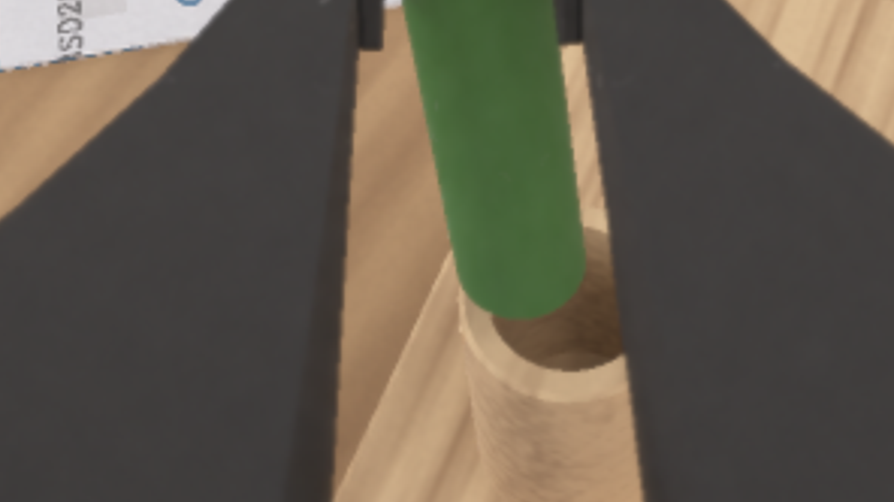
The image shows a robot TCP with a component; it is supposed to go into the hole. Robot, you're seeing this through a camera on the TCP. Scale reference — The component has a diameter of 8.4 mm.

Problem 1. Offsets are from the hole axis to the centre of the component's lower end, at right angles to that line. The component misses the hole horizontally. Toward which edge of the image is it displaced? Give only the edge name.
left
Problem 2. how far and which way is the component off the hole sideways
2.9 mm left
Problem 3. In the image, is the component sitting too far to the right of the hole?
No
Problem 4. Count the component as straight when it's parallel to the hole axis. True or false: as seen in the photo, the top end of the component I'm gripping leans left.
True
